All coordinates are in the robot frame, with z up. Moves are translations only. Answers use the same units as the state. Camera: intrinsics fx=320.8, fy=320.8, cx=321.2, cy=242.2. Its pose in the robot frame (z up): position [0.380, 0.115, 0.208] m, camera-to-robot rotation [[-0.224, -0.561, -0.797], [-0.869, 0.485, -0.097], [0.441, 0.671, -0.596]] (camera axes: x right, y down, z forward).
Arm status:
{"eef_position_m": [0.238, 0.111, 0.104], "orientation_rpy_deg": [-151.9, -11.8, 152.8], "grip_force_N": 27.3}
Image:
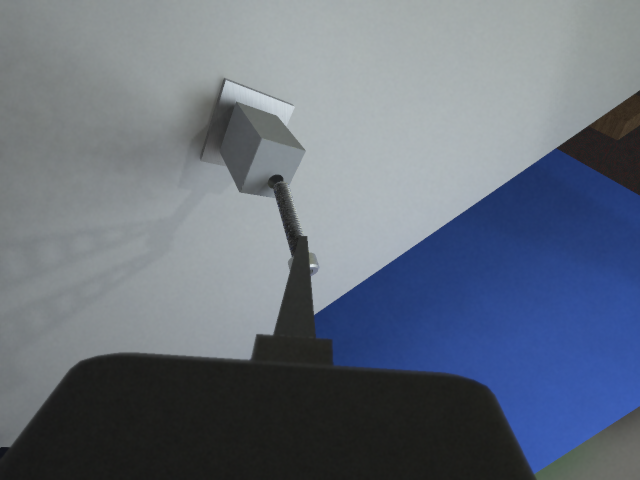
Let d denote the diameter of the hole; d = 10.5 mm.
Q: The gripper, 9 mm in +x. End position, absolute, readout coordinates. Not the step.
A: [0.247, 0.111, 0.104]

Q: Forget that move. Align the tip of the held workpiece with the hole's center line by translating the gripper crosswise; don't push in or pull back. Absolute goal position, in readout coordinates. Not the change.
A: [0.238, 0.112, 0.104]
